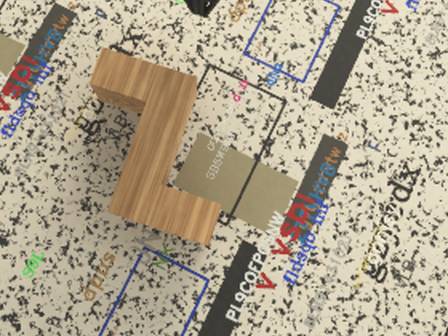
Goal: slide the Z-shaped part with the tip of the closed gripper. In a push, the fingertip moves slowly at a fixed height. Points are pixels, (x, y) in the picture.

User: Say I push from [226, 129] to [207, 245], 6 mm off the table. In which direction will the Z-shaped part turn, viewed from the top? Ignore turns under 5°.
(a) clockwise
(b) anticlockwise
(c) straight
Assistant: a
